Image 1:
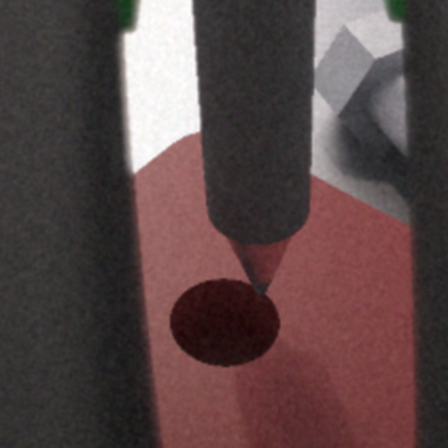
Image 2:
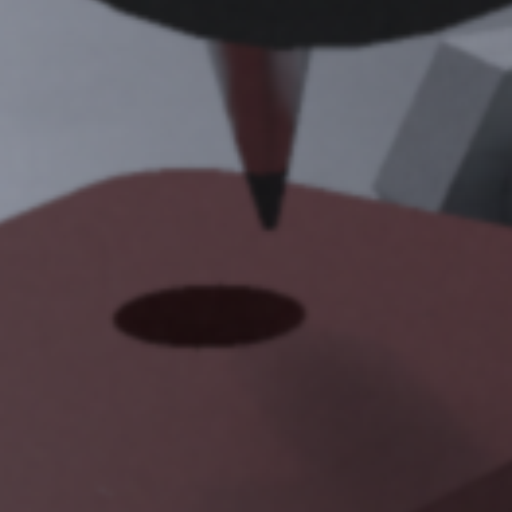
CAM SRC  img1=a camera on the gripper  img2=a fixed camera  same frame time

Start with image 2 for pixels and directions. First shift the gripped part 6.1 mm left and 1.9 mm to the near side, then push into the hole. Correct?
Not yet. Swing the gripped part's back end 2 degrees right and 4 degrees to the near side, pivoting on its lower end. Then make that move, and push it straight in.
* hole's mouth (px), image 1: [224, 321]
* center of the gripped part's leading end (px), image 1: [261, 292]
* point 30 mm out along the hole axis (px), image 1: [223, 232]
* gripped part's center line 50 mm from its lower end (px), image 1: [255, 85]
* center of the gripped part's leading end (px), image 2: [269, 228]
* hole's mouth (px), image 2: [209, 316]
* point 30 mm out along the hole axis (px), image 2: [202, 18]
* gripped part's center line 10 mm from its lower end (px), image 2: [264, 127]
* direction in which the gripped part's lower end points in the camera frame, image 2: [0.08, 0.93, 0.35]
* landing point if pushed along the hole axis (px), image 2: [271, 308]
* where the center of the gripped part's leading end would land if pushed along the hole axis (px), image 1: [260, 313]
